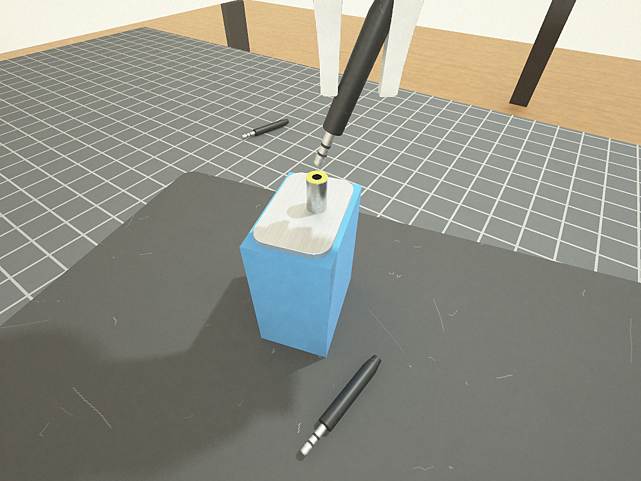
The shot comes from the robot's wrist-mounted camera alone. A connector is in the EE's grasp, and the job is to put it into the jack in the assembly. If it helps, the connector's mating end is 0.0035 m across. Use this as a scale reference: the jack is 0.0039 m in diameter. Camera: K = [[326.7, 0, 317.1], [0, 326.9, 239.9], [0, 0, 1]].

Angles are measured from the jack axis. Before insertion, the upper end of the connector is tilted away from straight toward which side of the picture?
Right
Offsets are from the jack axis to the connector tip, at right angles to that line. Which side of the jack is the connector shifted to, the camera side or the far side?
The camera side, 4.7 mm.
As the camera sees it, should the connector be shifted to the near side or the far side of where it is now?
the far side
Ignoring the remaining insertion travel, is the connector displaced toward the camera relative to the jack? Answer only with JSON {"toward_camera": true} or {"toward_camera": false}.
{"toward_camera": true}
